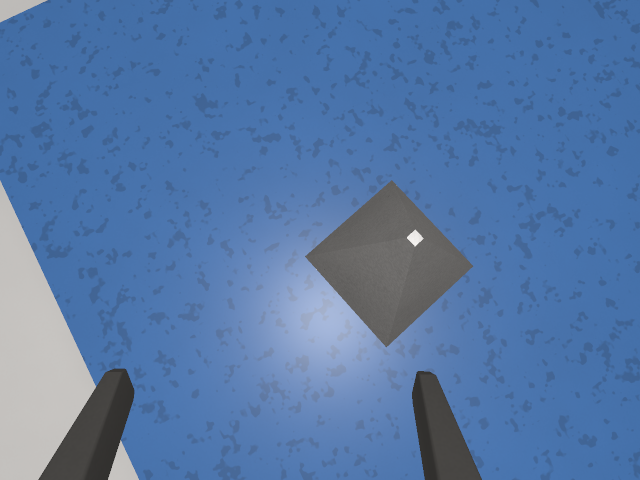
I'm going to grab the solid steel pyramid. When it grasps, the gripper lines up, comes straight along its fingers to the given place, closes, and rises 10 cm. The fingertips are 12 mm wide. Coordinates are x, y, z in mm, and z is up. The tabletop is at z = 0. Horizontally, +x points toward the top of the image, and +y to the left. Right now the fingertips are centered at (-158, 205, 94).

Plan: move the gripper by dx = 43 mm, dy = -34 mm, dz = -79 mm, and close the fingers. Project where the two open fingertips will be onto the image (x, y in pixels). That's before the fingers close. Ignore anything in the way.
(289, 253) and (456, 254)

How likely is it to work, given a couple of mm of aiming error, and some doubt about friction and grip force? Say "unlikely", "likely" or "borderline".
unlikely
